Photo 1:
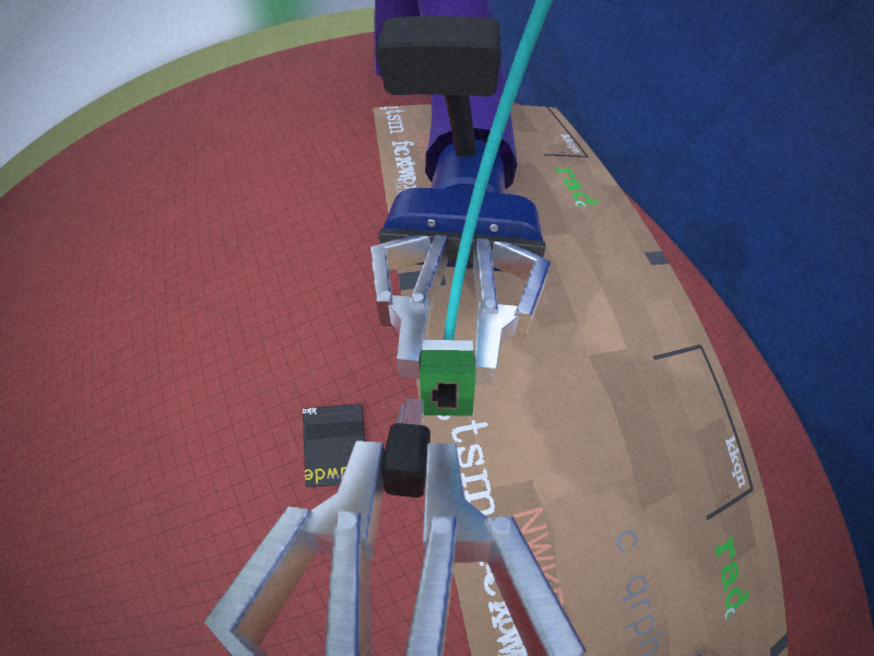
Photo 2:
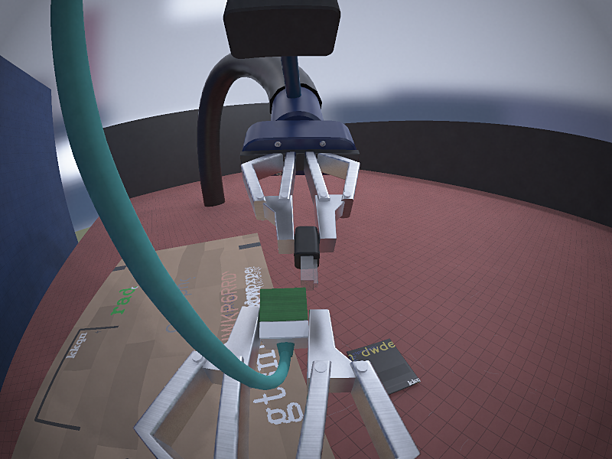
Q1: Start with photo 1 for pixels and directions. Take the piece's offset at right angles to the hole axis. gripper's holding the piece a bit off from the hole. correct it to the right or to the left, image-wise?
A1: to the right
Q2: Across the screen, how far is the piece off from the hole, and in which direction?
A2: 12.0 mm to the left
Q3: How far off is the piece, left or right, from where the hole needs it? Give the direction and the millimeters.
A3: 12.0 mm left
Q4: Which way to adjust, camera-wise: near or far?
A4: Near.
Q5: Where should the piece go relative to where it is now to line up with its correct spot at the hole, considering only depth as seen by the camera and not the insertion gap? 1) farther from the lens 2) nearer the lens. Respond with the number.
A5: 2
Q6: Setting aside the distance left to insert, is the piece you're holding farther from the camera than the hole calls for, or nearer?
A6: Farther
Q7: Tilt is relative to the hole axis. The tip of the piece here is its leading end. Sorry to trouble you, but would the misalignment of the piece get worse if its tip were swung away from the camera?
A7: No
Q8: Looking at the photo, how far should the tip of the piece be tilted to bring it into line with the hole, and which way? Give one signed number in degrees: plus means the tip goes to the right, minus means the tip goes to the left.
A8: -3°
